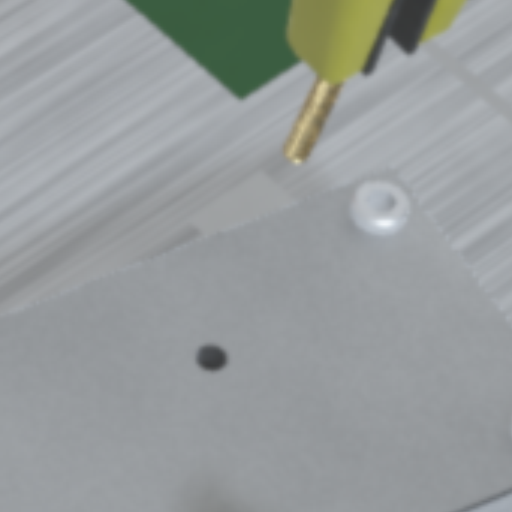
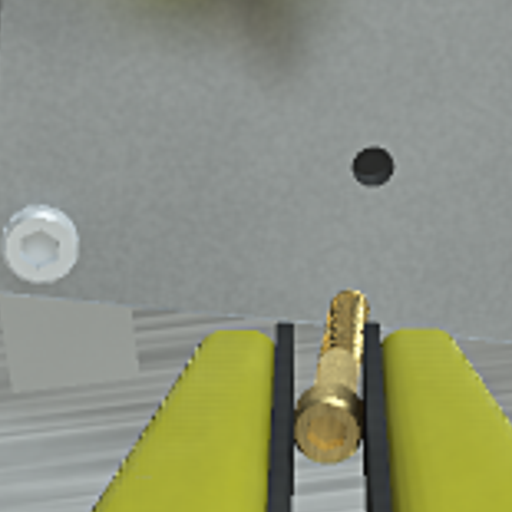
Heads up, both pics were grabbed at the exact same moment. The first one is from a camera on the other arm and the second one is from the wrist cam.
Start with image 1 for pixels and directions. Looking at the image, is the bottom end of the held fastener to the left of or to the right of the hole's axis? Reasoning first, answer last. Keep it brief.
Tip at (295, 153), hole at (211, 357)
Gap along the axis ≈ 32.6 mm
Pushed straight in, it lands at (248, 336)
Its miss has a component of 30.9 px right
Scale that way ≈ 8.95 px/mm
Offset = 30.9 / 8.95 = 3.5 mm
=> right
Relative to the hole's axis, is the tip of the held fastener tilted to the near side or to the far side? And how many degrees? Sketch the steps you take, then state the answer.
Tip at (295, 153)
10 mm back along its center line: (326, 87)
If it were straight, that would be at (311, 90)
The difference has a component of 6.7 px to the far side
At about 7.41 px/mm, that's 6.7 / 7.41 = 0.9 mm
Its tail end leans asin(0.9 / 10) = 5° that way, so its tip points to the near side
=> near side, 5°
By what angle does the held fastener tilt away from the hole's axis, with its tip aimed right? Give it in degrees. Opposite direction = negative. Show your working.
Tip at (295, 153)
10 mm back along its center line: (326, 87)
If it were straight, that would be at (311, 90)
The difference has a component of 14.1 px right
At about 9.95 px/mm, that's 14.1 / 9.95 = 1.4 mm
Its tail end leans asin(1.4 / 10) = 8° that way, so its tip points left
=> -8
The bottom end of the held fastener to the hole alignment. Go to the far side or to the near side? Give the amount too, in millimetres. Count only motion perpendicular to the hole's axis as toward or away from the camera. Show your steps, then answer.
Image 1: tip at (295, 153), hole at (211, 357)
Image 2: tip at (349, 307), hole at (373, 167)
Let g be the gap along the axis, d the offset away from image 1's camera, and s the offset to the right in image 1
s ≈ 3.4 mm
In image 1 it looks 22.8 mm out along the axis: 0.6 g + 0.8 d - 0.01 s = 22.8
In image 2 it looks -5.1 mm across the axis (right is positive): -0.93 d - 0.37 s = -5.1
Solving: g = 32.5 mm, d = 4.1 mm
=> near side, 4.1 mm
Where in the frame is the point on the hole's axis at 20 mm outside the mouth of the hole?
(237, 249)
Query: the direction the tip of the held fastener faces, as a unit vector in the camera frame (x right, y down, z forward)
[-0.17, 0.58, 0.80]
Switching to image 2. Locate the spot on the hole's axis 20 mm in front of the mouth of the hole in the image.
(401, 246)
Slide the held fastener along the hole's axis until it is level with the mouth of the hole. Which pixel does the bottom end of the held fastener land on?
(312, 169)
